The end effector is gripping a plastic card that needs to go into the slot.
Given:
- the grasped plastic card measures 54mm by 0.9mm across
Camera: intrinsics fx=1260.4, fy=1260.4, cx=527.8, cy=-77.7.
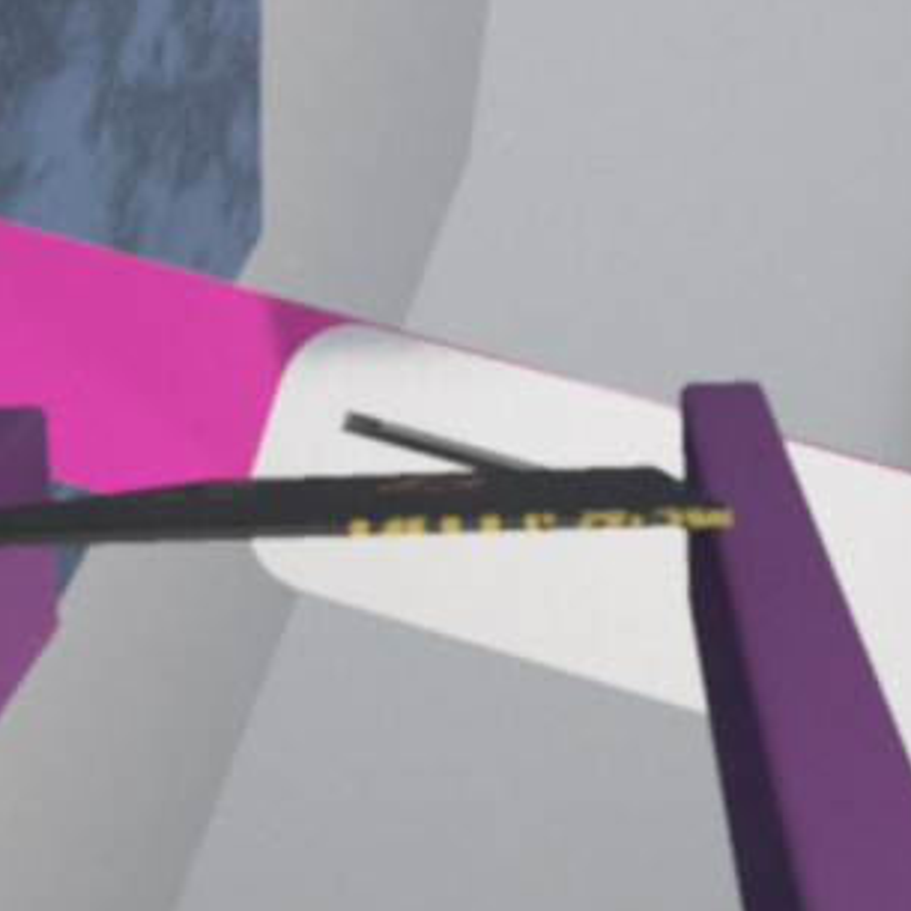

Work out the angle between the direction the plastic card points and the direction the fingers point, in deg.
24 deg
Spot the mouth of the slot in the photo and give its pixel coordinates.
(553, 480)
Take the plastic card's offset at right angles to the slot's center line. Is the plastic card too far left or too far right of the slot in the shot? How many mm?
Left, 14.7 mm
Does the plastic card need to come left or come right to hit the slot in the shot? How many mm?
Right, 14.7 mm
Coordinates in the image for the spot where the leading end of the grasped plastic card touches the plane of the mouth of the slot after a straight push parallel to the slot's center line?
(437, 472)
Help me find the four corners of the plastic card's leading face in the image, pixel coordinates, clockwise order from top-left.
(219, 478), (643, 464), (643, 473), (218, 486)
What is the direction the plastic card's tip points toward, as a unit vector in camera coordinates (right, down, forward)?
[0.04, 0.37, 0.93]
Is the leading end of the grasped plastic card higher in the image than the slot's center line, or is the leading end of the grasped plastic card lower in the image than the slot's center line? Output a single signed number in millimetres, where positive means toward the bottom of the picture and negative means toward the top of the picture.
-0.9
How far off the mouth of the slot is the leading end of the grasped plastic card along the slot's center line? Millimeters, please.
Can't tell exactly from nearly end-on: probably 0 to 13 mm. A side view would settle it.
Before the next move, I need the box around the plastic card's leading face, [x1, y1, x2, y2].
[218, 464, 643, 486]
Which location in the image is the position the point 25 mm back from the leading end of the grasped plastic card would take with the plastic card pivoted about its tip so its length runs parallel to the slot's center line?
(403, 487)
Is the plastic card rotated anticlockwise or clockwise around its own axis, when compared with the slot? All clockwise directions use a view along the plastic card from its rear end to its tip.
Anticlockwise
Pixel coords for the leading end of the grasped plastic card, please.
(430, 475)
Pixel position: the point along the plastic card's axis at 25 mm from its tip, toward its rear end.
(401, 484)
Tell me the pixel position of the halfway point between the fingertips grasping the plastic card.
(367, 506)
